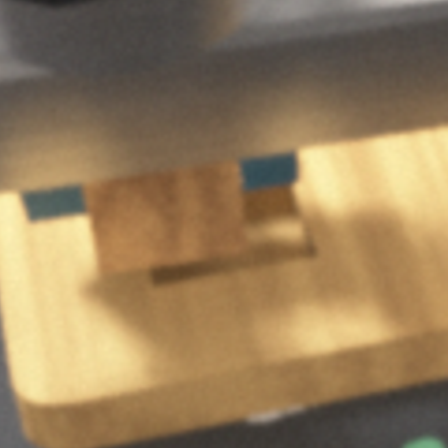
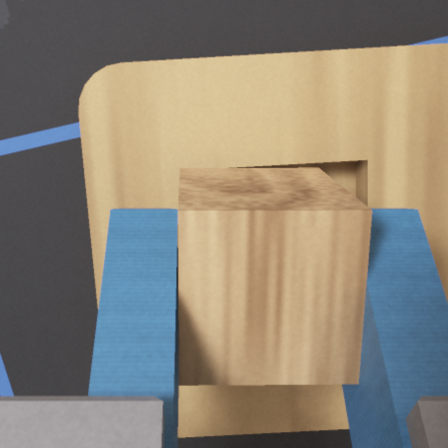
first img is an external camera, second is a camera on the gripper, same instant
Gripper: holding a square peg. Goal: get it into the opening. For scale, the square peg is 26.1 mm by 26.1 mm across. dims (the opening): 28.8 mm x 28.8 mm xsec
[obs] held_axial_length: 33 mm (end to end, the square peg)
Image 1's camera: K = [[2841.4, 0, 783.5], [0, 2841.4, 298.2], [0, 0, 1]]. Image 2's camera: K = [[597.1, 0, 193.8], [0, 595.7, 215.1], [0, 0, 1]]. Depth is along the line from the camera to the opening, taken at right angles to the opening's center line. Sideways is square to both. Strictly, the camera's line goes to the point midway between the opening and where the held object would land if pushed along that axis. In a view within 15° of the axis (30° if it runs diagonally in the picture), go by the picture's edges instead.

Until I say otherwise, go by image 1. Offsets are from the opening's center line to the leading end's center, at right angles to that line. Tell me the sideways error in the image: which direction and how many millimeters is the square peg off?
Left, 9.4 mm
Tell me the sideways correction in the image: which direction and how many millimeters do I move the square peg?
Right, 9.4 mm
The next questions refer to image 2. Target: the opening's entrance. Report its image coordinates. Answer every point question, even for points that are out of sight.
(294, 236)
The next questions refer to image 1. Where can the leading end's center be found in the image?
(168, 221)
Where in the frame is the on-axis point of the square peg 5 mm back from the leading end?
(164, 198)
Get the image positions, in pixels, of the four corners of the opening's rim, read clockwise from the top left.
(132, 200), (290, 171), (317, 255), (153, 287)
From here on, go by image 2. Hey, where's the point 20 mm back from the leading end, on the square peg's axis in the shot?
(260, 269)
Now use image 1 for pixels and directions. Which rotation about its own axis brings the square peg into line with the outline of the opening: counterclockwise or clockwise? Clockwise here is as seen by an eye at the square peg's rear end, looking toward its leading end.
counterclockwise
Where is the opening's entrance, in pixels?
(223, 227)
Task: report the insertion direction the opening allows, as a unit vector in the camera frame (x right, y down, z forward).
[0.02, 0.81, 0.58]
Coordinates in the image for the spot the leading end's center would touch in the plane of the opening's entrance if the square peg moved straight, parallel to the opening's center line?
(170, 232)
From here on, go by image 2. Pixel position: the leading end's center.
(247, 234)
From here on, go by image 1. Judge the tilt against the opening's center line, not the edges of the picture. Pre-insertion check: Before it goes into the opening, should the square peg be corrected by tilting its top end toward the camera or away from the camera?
Its top end should be tilted 2° away from the camera.
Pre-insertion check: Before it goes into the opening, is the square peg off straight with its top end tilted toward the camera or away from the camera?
Its top end is tilted 2° toward the camera.
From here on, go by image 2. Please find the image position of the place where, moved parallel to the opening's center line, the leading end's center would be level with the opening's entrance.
(246, 231)
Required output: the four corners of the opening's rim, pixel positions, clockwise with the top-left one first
(217, 168), (367, 159), (367, 301), (224, 309)
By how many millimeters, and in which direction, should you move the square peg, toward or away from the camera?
5.2 mm away from the camera
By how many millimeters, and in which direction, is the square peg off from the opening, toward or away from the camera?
5.2 mm toward the camera
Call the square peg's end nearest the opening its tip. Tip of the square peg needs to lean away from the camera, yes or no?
Yes
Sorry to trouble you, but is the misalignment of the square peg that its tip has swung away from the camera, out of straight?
No
